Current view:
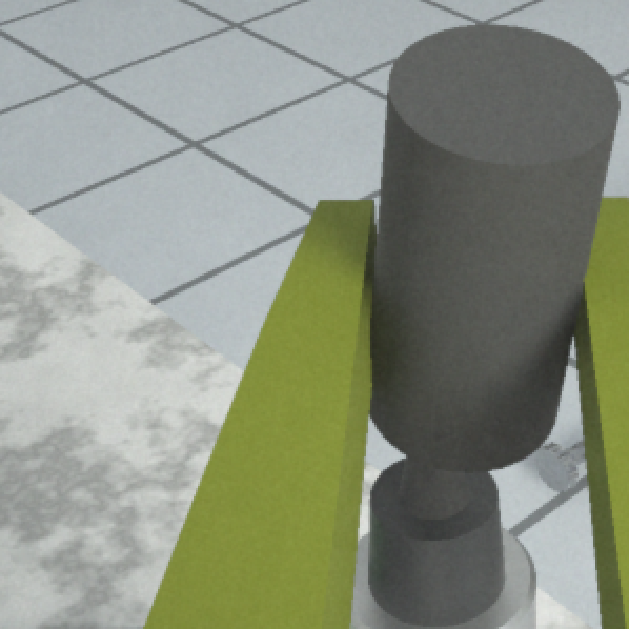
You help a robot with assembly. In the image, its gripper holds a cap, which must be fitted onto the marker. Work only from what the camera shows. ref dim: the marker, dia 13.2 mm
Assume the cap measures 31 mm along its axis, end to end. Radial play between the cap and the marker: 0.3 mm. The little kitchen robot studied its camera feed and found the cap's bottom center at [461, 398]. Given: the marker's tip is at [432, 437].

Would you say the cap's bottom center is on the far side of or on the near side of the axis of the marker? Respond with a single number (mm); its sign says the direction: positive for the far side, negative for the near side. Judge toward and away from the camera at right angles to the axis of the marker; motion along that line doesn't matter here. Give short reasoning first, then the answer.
Bottom at [461, 398], marker at [432, 437]
Gap along the axis ≈ 11.5 mm
Pushed straight on, it lands at [463, 505]
Its miss has a component of 68.4 px to the near side
Scale that way ≈ 7.7 px/mm
Offset = 68.4 / 7.7 = 8.9 mm
So: -8.9

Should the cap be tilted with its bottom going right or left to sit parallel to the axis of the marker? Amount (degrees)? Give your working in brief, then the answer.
Bottom at [461, 398]
30 mm back along its center line: [503, 100]
If it were straight, that would be at [455, 60]
The difference has a component of 45.3 px right
At about 14.62 px/mm, that's 45.3 / 14.62 = 3.1 mm
Its rear end leans asin(3.1 / 30) = 6° that way, so its bottom points left
So: Right, 6 degrees

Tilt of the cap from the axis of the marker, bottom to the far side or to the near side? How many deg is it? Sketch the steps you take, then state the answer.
If it were straight, the cap would be seen about 51° from end-on
It's seen about 42° from end-on
Its rear end leans 51 - 42 = 9° to the near side, so its bottom points to the far side
So: Far side, 9 degrees
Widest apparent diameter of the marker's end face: 44 px
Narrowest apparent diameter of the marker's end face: 28 px
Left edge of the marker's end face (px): [410, 438]
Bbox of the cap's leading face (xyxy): [365, 329, 557, 474]
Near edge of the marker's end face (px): [432, 452]
